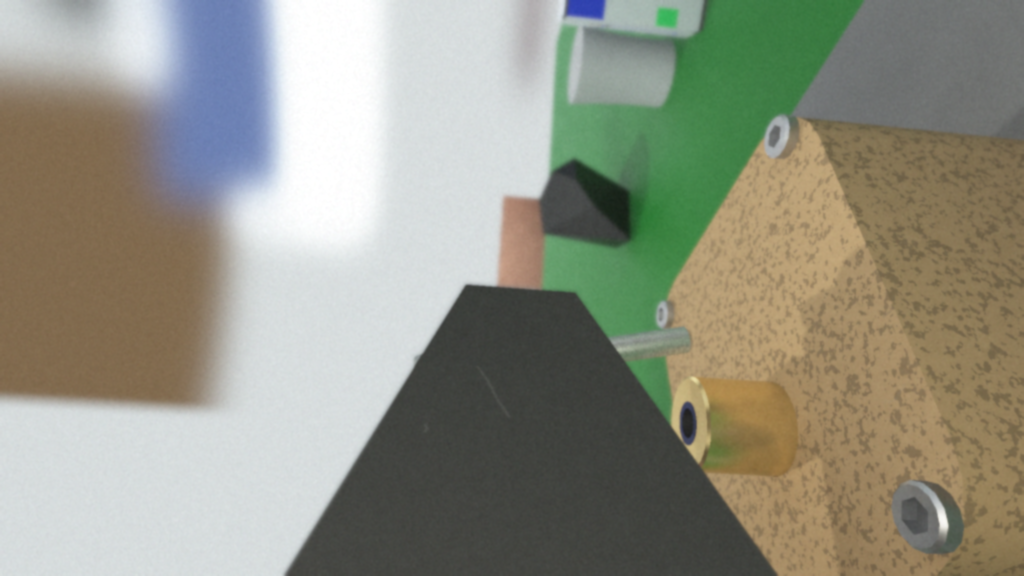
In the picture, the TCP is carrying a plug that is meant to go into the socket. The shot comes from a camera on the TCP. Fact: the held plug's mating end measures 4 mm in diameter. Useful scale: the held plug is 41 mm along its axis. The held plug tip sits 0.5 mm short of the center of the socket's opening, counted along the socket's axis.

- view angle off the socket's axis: 68°

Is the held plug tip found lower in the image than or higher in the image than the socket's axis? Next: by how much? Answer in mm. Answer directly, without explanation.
higher, 12.5 mm

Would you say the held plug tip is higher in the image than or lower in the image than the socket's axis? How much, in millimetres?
higher, 12.5 mm
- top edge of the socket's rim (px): [688, 408]
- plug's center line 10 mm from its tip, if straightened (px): [624, 334]
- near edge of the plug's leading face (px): [692, 338]

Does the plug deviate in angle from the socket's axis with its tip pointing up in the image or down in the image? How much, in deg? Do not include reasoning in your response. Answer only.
up, 12°

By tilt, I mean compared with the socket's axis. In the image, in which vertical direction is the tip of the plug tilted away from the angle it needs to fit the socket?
Up
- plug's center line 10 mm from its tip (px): [624, 348]
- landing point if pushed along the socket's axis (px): [692, 339]
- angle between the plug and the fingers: 83°
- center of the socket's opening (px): [687, 423]
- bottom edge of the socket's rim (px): [687, 438]
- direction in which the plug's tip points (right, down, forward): [0.99, -0.14, 0.04]
